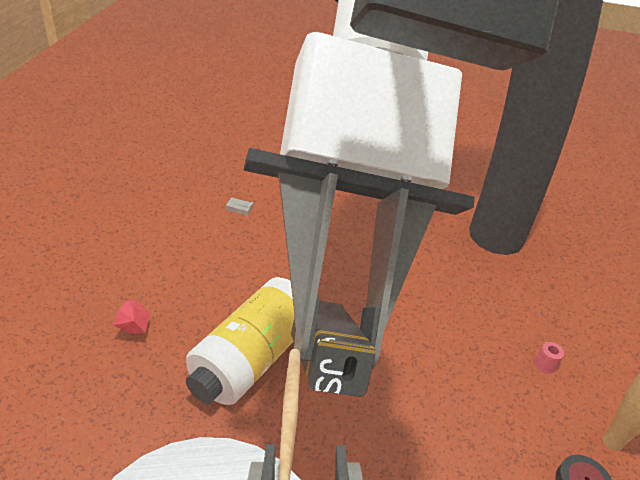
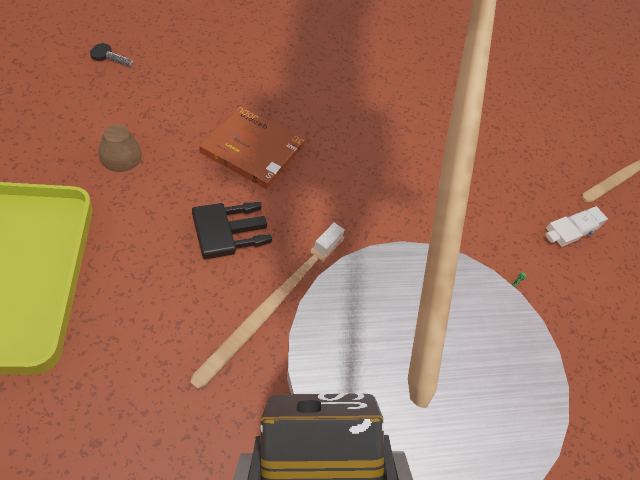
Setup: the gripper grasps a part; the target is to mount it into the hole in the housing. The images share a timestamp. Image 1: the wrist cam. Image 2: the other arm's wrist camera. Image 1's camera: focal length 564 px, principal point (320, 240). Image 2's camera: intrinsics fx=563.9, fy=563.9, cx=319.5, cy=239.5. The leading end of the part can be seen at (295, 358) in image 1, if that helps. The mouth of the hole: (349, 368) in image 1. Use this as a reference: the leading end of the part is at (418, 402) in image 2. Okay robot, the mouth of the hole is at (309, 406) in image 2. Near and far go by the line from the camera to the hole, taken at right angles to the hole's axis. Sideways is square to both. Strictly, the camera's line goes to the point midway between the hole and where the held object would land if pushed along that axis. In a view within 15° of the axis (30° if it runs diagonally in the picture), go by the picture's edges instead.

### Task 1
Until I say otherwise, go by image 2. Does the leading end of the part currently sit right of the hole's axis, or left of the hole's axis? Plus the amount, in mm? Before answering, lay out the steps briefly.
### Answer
Leading end at (418, 402), hole at (309, 406)
Gap along the axis ≈ 0.7 mm
Pushed straight in, it lands at (418, 406)
Its miss has a component of 109.7 px right
Scale that way ≈ 4.7 px/mm
Offset = 109.7 / 4.7 = 23.3 mm
Final answer: right, 23.3 mm

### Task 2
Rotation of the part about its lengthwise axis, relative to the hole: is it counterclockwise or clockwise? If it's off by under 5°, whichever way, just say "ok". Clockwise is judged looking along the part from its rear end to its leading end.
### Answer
counterclockwise

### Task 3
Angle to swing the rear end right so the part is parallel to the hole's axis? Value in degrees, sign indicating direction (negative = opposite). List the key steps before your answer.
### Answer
Leading end at (418, 402)
50 mm back along its center line: (456, 168)
If it were straight, that would be at (414, 168)
The difference has a component of 40.4 px right
At about 4.78 px/mm, that's 40.4 / 4.78 = 8.5 mm
Its rear end leans asin(8.5 / 50) = 10° that way, so its leading end points left
Final answer: -10

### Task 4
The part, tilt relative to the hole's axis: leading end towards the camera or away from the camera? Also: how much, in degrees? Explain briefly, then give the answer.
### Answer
If it were straight, the part would be seen about 76° from end-on
It's seen about 73° from end-on
Its rear end leans 76 - 73 = 3° towards the camera, so its leading end points away from the camera
Final answer: away, 3°
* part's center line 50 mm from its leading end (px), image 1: (291, 398)
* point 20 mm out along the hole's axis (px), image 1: (361, 388)
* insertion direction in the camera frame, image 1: [-0.16, -0.15, 0.97]
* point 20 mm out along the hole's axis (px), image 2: (307, 312)
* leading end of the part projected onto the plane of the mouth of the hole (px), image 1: (294, 357)

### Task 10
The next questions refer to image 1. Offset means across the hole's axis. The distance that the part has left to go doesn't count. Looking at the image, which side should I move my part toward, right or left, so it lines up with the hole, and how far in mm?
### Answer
Right, 18.3 mm

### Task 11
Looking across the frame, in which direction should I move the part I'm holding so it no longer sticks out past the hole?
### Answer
To the right.
